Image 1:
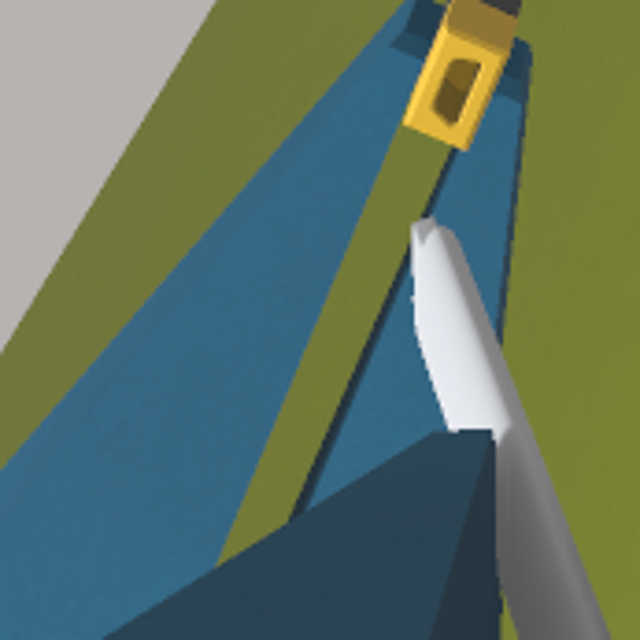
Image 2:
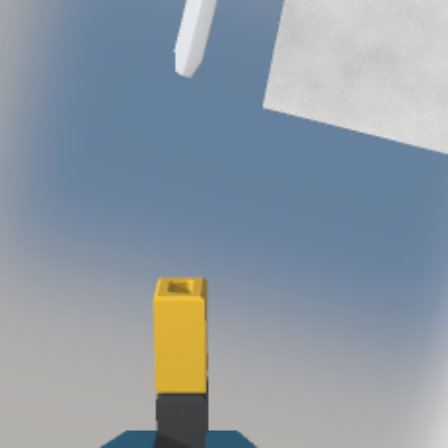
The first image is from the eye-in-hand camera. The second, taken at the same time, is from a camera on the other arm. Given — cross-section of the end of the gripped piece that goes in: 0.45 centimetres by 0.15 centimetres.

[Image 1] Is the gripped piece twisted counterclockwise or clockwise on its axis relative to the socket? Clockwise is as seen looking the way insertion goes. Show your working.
Across its tip, its midline runs from [412, 237] to [425, 236]
Matched to the socket, that would run from [413, 234] to [425, 238]
So it's rolled about 22° counterclockwise
Answer: Counterclockwise

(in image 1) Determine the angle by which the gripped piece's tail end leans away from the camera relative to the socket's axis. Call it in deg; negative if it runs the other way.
2

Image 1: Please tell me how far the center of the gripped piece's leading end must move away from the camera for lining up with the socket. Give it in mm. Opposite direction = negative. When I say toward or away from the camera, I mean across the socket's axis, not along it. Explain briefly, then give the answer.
Image 1: tip at [419, 236], socket at [455, 90]
Image 2: tip at [182, 74], socket at [180, 286]
Let g be the gap along the axis, d the offset away from image 1's camera, and s the offset to the right in image 1
s ≈ 0.3 mm
In image 1 it looks 9.7 mm out along the axis: 0.29 g + 0.96 d = 9.7
In image 2 it looks 19.3 mm out along the axis: 0.97 g - 0.25 d + 0.02 s = 19.3
Solving: g = 20.9 mm, d = 3.8 mm
Answer: -3.8

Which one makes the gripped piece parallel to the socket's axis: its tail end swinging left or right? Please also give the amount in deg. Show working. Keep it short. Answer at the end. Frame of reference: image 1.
Tip at [419, 236]
30 mm back along its center line: [501, 466]
If it were straight, that would be at [368, 416]
The difference has a component of 142.2 px right
At about 18.15 px/mm, that's 142.2 / 18.15 = 7.8 mm
Its tail end leans asin(7.8 / 30) = 15° that way, so its tip points left
Answer: Left, 15 degrees
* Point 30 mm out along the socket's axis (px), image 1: [416, 228]
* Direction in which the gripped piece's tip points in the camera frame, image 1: [-0.26, -0.52, 0.81]
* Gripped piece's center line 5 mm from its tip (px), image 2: [196, 19]
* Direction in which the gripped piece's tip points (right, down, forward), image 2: [-0.27, 0.89, 0.36]
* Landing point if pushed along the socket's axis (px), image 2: [186, 296]
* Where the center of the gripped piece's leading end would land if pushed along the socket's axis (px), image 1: [446, 140]

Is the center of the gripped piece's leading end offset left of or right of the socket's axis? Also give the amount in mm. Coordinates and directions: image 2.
Right, 0.6 mm
